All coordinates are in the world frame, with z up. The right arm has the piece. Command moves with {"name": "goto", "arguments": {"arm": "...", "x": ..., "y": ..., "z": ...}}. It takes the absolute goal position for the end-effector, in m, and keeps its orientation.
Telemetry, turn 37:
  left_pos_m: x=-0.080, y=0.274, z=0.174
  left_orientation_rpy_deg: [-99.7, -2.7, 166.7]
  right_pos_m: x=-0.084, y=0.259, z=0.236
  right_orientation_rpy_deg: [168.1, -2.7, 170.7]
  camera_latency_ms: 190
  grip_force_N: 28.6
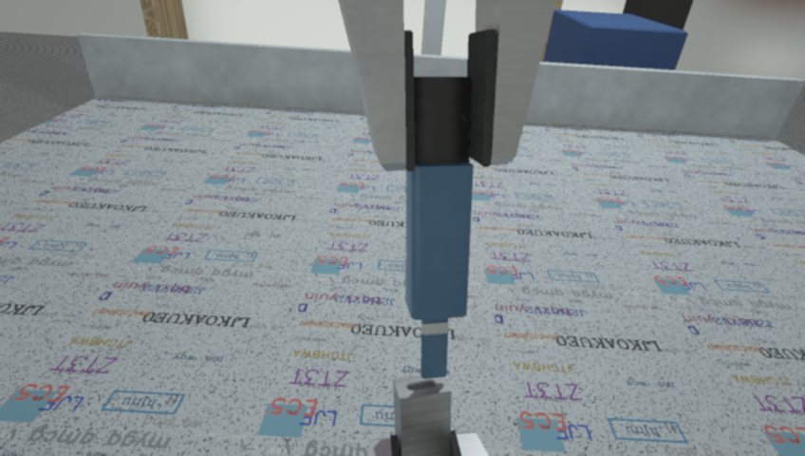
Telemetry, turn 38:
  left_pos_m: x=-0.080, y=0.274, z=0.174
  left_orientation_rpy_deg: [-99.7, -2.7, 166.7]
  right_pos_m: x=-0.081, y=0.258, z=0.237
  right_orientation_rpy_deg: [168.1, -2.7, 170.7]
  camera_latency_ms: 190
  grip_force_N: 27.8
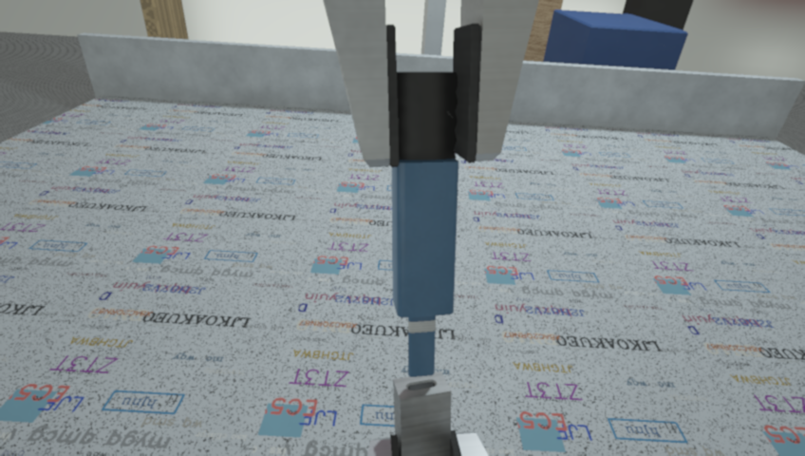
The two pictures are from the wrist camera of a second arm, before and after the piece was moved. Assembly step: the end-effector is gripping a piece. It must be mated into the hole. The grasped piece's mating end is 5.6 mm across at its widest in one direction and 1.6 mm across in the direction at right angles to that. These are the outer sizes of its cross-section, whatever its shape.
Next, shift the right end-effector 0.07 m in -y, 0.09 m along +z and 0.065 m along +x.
{"name": "goto", "arguments": {"arm": "right", "x": -0.016, "y": 0.188, "z": 0.327}}
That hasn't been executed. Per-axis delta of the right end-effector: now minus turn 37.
x=0.003, y=-0.001, z=0.001
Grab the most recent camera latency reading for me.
190 ms
